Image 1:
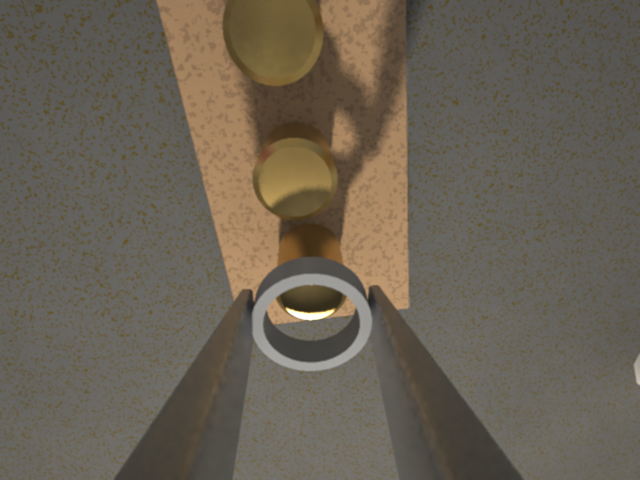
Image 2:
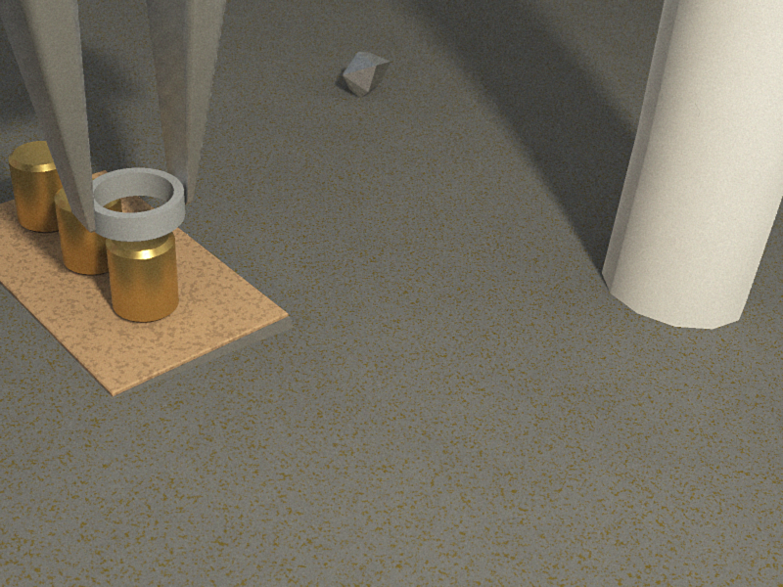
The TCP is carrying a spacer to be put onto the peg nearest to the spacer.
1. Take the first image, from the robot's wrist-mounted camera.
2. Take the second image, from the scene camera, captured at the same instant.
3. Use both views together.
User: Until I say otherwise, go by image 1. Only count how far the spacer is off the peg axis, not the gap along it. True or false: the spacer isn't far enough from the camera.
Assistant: True

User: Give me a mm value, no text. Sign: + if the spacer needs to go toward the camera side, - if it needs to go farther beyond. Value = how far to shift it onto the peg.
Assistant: -1

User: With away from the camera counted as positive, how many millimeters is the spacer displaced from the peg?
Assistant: -1 mm
